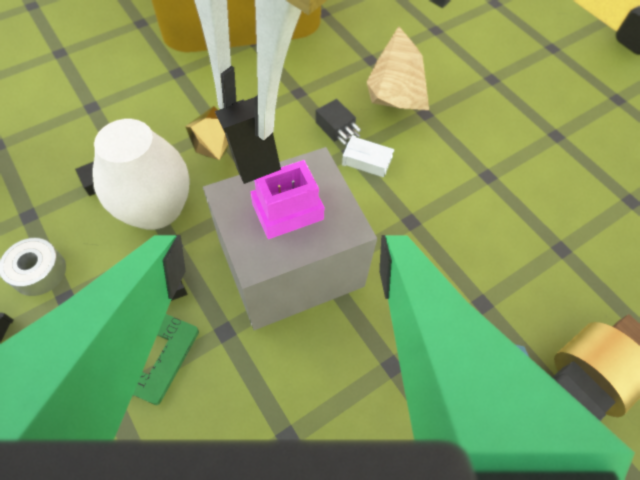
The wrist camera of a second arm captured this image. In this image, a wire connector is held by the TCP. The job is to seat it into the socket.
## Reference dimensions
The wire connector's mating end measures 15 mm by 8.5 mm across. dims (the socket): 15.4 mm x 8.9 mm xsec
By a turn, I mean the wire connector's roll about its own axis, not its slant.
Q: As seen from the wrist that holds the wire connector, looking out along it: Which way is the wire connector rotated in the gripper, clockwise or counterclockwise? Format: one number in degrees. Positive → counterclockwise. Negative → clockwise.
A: -28

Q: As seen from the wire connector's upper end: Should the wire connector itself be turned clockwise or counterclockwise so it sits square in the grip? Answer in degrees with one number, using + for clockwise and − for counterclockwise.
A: -28

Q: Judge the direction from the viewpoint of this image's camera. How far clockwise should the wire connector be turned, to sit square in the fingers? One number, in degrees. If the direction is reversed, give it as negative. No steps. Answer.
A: -28

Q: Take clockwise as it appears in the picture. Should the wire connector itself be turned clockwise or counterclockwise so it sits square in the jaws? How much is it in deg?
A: Counterclockwise, 28°
